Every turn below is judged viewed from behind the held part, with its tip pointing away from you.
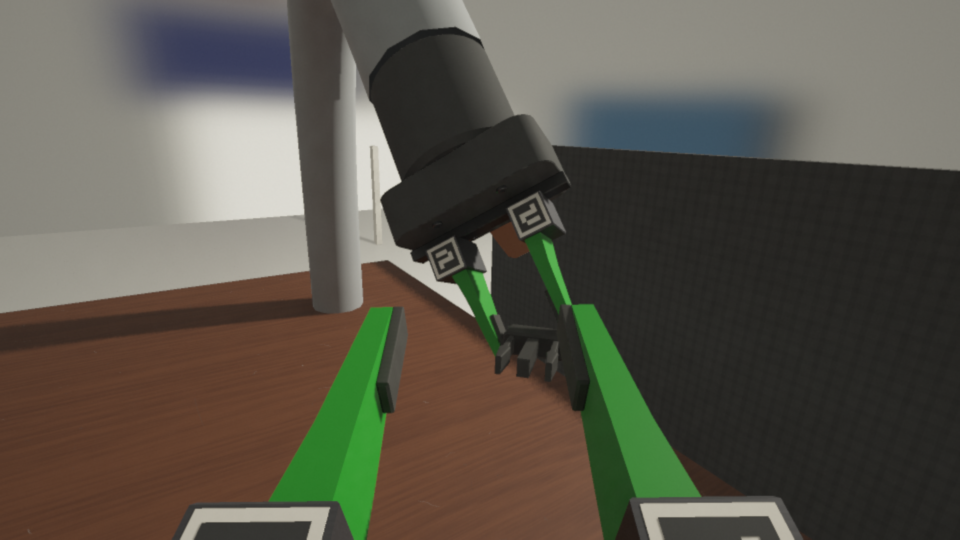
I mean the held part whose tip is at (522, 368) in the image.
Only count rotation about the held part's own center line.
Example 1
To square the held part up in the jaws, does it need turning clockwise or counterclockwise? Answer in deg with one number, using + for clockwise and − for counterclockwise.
+30
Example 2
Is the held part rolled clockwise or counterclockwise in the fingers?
Counterclockwise
